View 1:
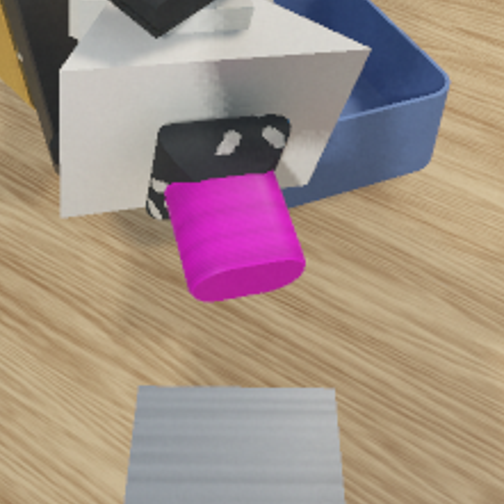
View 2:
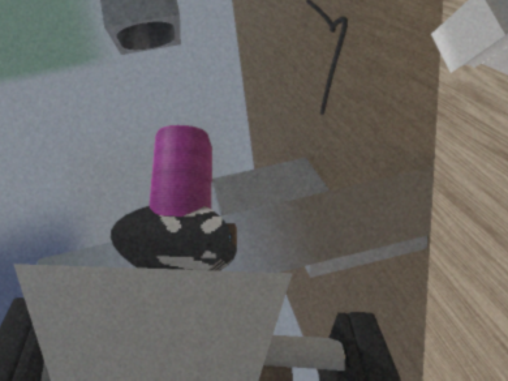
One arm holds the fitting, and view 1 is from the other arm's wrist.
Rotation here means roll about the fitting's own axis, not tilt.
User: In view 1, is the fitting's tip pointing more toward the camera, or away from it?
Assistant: toward
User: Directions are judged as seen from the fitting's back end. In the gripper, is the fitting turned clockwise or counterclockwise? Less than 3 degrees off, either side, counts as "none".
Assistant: counterclockwise
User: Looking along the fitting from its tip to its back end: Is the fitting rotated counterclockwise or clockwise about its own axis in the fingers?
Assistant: clockwise
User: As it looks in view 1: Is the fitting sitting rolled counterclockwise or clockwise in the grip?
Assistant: clockwise
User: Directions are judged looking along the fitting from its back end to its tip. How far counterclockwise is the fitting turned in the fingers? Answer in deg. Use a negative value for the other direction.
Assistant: 8
